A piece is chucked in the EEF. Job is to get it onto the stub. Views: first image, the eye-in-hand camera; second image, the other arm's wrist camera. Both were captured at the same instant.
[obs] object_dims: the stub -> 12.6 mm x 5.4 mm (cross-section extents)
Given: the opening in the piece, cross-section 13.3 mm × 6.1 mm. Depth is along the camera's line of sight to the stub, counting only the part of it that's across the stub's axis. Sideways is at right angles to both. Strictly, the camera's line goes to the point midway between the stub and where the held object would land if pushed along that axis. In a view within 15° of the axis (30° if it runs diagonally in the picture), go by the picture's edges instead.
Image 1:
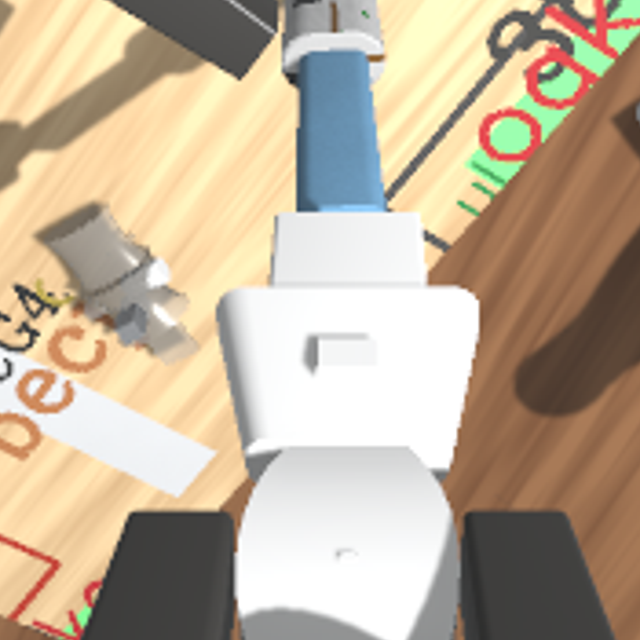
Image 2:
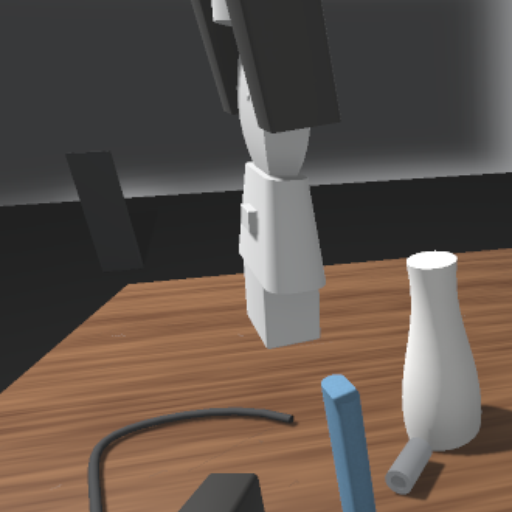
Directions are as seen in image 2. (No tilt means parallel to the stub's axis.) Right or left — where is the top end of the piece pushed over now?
It is pushed over to the right.

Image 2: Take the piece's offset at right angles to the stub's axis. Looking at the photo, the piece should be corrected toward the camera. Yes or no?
No

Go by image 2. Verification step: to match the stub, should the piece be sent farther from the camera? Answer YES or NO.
YES

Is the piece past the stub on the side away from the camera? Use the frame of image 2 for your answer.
No

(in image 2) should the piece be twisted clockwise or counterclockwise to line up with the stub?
counterclockwise

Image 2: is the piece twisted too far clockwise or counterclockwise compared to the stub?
clockwise

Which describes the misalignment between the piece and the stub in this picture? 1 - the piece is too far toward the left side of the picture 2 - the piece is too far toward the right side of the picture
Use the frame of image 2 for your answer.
1

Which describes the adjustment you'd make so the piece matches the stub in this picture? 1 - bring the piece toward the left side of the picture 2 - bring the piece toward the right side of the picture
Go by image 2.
2

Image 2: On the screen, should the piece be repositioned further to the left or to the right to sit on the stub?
It should be repositioned further to the right.
